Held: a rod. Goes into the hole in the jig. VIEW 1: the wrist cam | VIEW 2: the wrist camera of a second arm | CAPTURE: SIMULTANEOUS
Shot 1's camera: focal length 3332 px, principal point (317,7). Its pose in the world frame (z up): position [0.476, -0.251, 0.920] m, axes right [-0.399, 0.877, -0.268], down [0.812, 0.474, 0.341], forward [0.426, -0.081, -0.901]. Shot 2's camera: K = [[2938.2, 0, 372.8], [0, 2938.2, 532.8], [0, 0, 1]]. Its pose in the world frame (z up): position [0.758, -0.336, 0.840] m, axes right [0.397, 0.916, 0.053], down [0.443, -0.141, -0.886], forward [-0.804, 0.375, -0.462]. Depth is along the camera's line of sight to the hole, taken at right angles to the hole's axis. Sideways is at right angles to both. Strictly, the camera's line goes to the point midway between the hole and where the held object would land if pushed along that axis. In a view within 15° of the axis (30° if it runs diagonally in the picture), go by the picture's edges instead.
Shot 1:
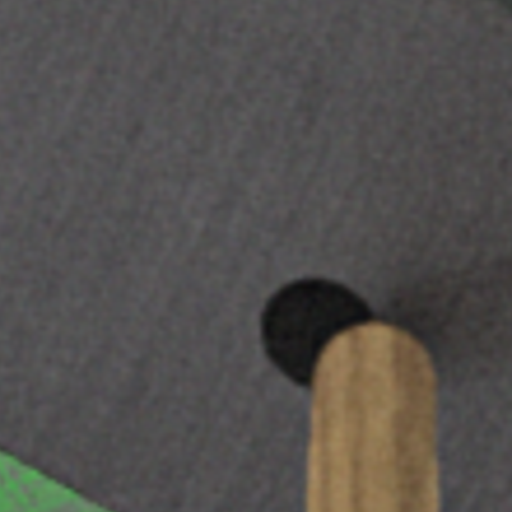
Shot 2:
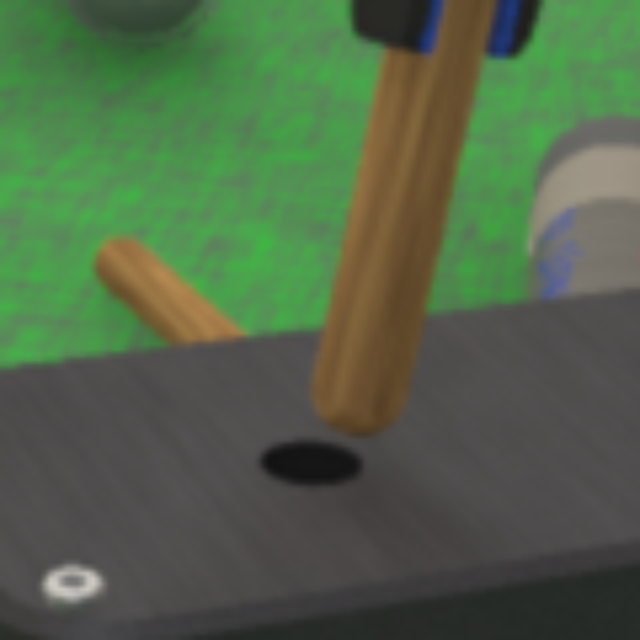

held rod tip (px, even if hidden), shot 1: (375,357)
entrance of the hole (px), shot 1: (320,335)
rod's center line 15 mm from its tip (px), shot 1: (372,477)
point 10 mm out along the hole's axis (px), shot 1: (274,408)
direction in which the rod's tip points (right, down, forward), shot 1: [0.02, -0.35, 0.94]
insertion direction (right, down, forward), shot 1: [0.27, -0.34, 0.90]
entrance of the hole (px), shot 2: (311,463)
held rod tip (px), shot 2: (350,433)
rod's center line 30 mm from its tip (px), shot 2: (436,39)
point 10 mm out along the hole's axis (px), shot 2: (317,340)
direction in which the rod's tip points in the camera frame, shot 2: [-0.21, 0.94, 0.28]
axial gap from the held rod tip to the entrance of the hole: 1.4 mm
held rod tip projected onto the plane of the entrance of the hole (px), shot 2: (349,449)
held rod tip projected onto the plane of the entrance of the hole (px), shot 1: (380,348)

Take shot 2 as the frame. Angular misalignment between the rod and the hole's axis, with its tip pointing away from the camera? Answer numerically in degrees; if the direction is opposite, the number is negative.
-11

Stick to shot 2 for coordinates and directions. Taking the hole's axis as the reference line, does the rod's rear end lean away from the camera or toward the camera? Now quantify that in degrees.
away, 11°

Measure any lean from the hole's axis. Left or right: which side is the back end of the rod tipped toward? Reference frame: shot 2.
Right

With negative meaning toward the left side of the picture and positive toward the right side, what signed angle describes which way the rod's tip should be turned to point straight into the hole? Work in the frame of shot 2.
+9°

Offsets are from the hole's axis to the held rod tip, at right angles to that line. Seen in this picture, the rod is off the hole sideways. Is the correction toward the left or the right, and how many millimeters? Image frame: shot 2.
Toward the left, 2.8 mm

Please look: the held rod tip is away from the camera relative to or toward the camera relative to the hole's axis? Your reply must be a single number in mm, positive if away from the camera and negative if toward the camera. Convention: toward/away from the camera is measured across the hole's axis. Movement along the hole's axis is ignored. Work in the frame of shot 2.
2.6

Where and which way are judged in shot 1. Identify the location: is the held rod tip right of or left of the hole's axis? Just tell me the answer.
right
